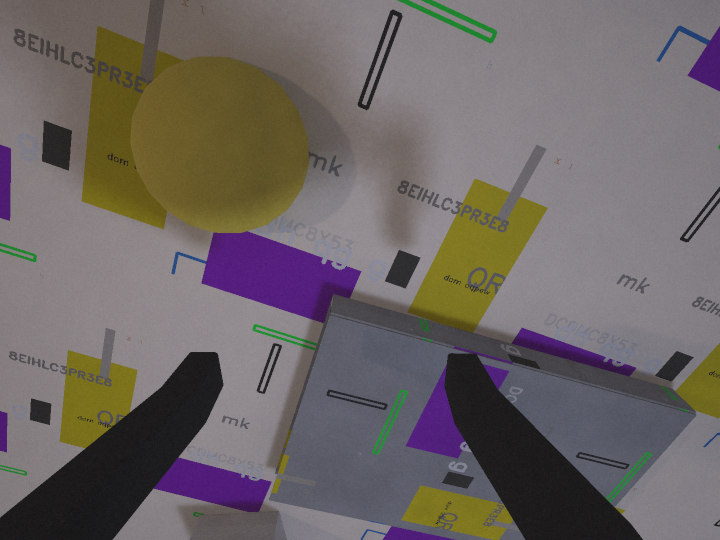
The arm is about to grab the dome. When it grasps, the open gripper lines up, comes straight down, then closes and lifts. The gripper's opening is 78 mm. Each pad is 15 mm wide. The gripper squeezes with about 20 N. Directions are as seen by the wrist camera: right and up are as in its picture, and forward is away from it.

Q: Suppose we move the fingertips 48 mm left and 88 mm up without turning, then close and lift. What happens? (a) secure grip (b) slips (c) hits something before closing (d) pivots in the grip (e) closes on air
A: b

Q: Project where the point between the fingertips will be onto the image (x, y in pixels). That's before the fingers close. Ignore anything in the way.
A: (194, 117)

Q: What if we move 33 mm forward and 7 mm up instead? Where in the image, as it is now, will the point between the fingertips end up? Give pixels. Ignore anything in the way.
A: (338, 334)
